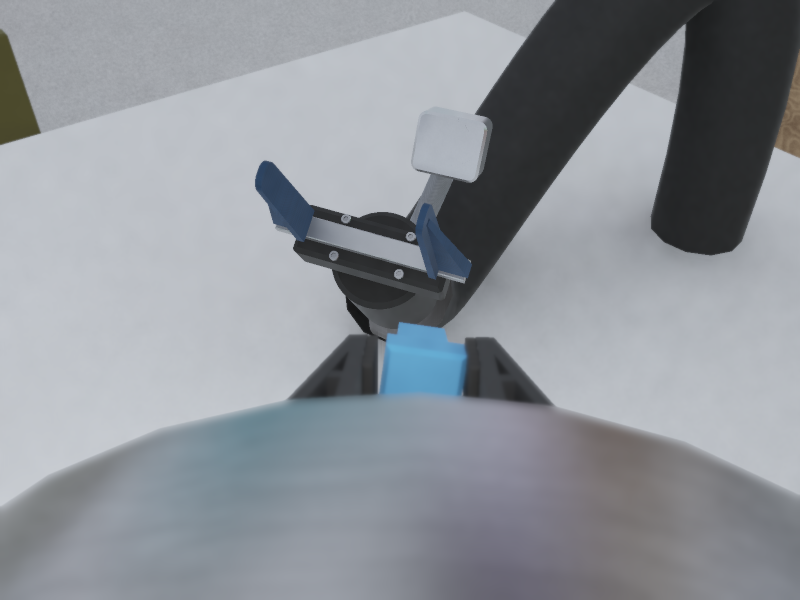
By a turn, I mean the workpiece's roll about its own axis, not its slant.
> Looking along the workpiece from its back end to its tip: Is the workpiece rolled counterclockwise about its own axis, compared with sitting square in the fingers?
No

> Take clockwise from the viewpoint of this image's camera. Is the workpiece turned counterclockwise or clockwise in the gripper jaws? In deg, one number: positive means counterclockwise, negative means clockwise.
-7.2
